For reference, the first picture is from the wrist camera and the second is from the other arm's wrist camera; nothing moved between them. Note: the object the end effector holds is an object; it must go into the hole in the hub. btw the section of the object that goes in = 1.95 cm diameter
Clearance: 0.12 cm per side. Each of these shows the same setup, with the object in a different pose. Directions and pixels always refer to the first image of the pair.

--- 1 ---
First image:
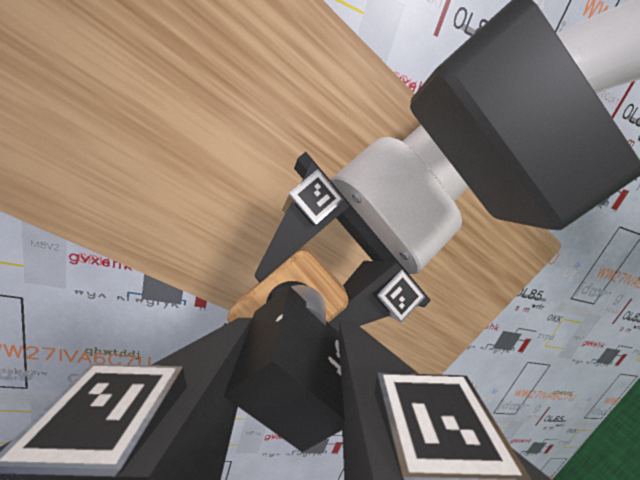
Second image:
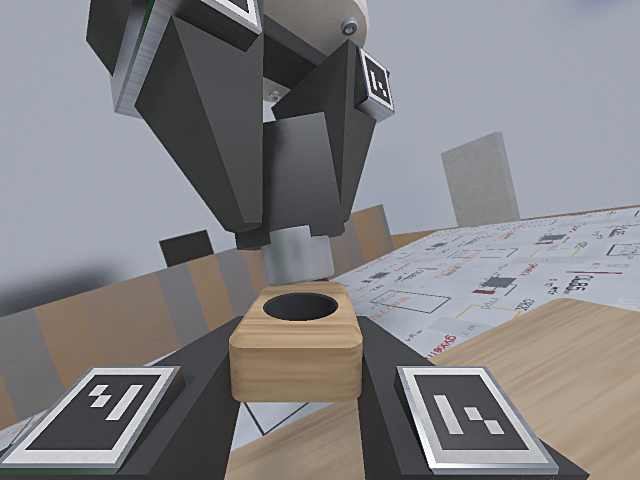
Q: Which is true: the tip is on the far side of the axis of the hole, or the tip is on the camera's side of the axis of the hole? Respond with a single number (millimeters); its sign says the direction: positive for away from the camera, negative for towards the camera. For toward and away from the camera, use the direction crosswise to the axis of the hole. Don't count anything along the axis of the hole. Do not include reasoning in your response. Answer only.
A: -5
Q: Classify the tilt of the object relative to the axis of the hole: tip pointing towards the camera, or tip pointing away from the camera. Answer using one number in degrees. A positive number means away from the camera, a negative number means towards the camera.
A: -15
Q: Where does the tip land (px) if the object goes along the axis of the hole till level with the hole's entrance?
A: (302, 296)

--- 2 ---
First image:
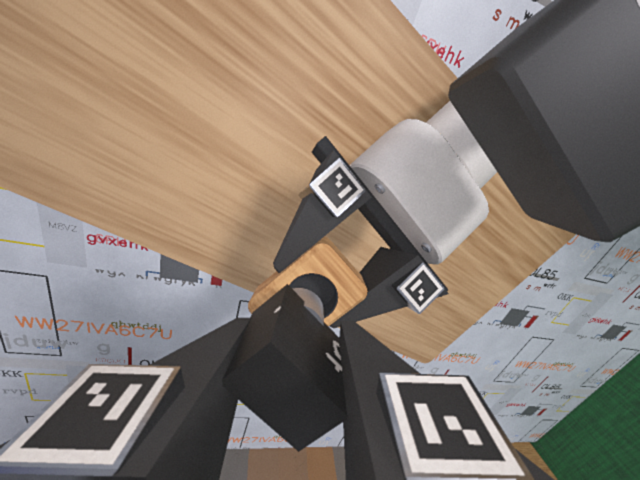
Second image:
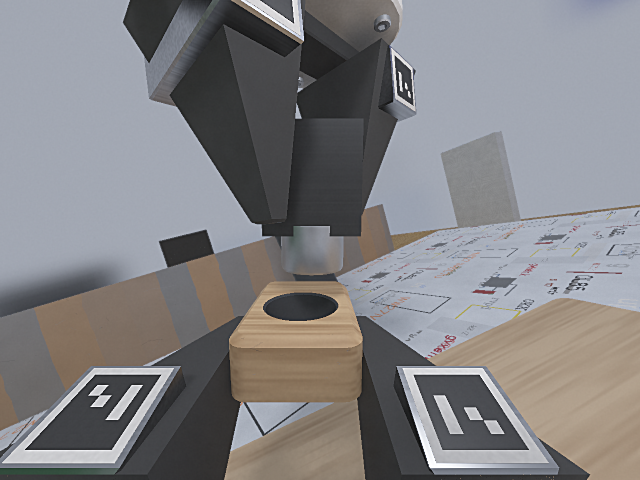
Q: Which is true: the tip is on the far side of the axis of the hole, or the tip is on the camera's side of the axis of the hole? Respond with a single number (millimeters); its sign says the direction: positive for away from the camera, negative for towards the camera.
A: 0
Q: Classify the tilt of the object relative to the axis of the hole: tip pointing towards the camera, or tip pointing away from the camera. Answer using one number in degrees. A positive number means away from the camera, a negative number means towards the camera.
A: 0
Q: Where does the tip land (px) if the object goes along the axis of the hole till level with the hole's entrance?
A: (301, 296)

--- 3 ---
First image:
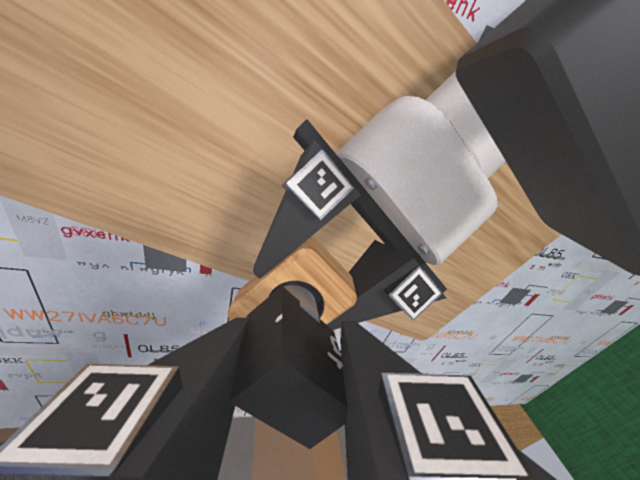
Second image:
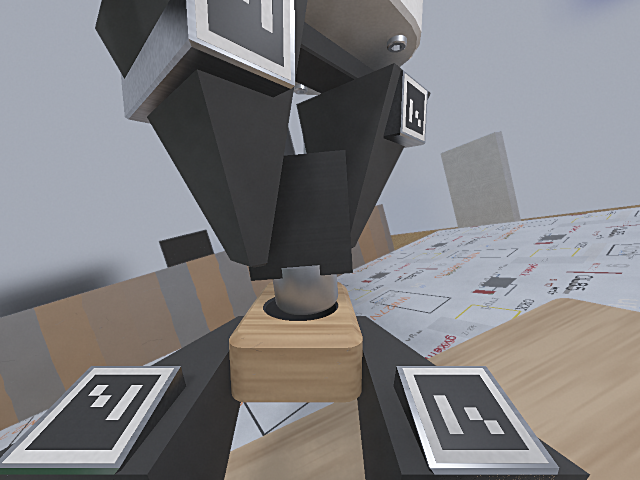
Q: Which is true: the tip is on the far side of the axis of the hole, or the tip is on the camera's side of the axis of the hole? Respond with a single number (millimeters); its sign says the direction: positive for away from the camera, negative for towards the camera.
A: -1
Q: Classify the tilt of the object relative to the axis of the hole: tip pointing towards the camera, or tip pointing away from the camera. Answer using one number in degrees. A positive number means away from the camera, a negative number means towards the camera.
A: 2
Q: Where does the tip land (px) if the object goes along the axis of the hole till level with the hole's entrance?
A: (291, 303)
